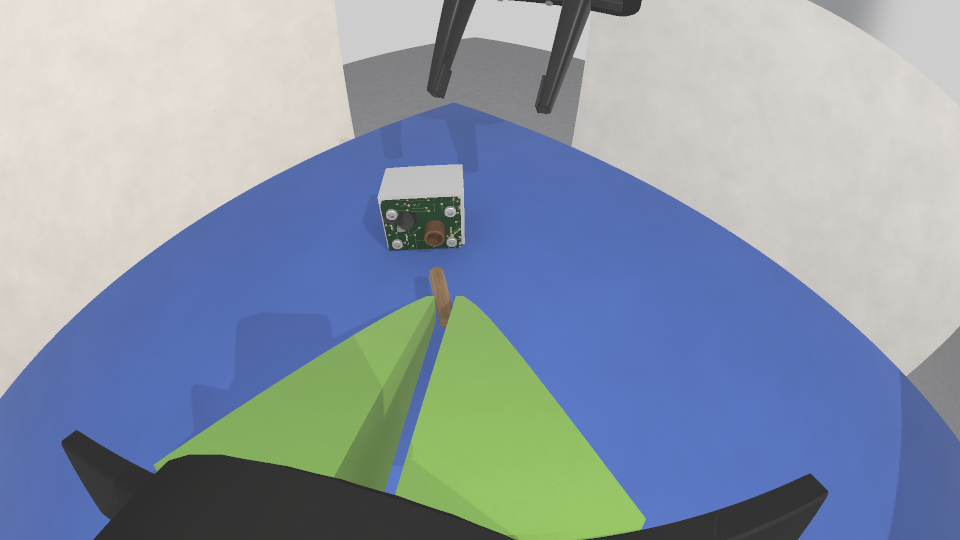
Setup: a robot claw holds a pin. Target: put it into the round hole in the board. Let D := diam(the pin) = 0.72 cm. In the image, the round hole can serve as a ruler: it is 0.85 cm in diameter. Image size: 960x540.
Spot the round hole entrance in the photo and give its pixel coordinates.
(434, 239)

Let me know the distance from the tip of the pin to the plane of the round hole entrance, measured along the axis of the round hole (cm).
2.5 cm

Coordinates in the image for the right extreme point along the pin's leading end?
(443, 272)

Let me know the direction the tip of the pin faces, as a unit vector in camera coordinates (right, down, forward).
[-0.24, -0.65, 0.72]

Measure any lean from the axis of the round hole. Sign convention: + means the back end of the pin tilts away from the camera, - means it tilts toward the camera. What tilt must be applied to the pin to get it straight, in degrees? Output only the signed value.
+7

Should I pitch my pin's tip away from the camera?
No.

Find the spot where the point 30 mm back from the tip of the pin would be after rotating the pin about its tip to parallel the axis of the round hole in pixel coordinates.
(435, 324)

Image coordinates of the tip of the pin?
(436, 273)

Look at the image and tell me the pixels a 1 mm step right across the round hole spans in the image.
1.9

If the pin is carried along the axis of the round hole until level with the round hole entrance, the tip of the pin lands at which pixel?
(437, 238)

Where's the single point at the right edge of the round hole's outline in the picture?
(442, 239)
